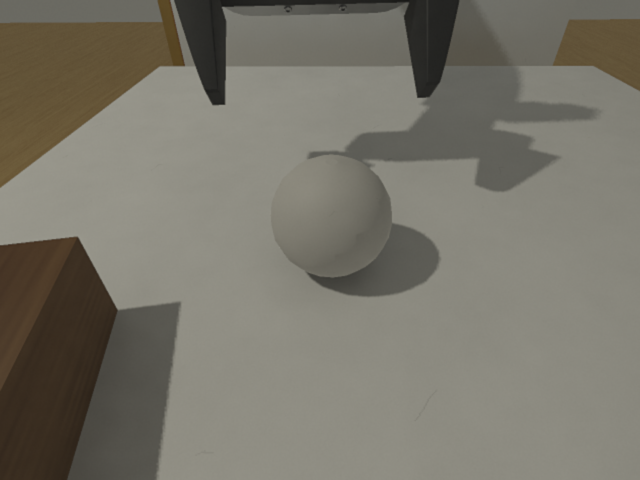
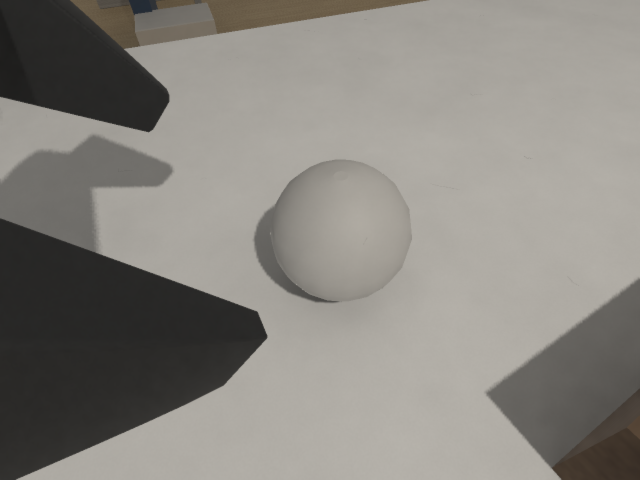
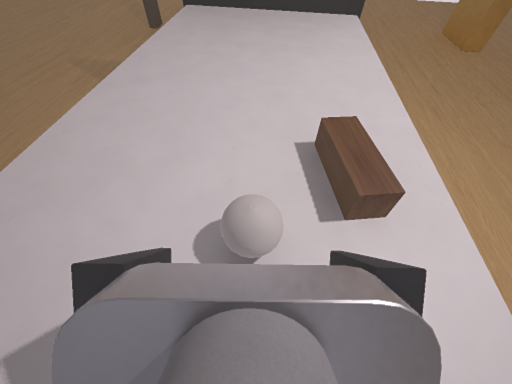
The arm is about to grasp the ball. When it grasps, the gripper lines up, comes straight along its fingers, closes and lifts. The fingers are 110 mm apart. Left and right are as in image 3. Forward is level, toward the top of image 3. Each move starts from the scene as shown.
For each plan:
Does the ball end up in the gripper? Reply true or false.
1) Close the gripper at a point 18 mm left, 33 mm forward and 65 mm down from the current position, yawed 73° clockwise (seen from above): false
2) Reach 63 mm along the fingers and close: true
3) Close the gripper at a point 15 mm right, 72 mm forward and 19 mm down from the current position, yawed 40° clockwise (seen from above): false
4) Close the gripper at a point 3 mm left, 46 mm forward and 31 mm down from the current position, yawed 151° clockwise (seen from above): true
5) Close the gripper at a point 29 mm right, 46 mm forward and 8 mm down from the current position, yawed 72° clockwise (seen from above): false
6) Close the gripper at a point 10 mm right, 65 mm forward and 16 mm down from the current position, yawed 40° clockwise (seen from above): false
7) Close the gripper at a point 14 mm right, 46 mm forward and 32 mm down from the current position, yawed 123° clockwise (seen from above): true
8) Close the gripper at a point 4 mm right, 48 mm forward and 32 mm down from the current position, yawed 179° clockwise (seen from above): true
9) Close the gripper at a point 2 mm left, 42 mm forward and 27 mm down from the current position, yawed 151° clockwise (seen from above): true
